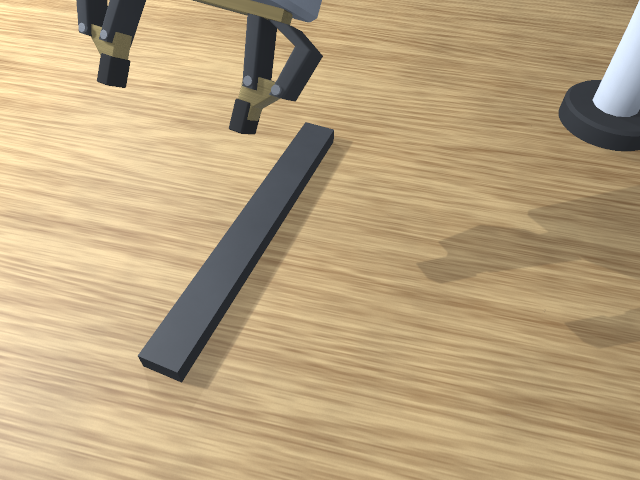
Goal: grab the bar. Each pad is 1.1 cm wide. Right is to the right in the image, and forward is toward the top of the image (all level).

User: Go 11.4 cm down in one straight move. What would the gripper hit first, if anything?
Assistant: Nothing
